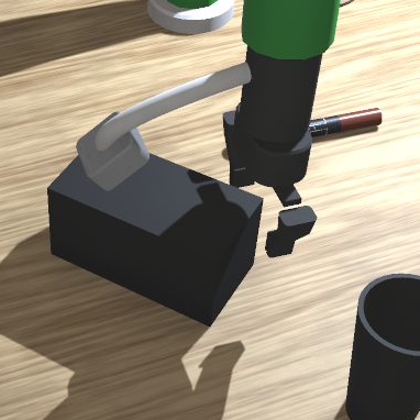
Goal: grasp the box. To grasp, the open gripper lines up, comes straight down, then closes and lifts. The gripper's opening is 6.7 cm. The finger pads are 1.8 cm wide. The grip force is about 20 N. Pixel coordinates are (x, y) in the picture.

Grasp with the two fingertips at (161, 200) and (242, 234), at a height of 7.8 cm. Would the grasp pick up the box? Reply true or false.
false
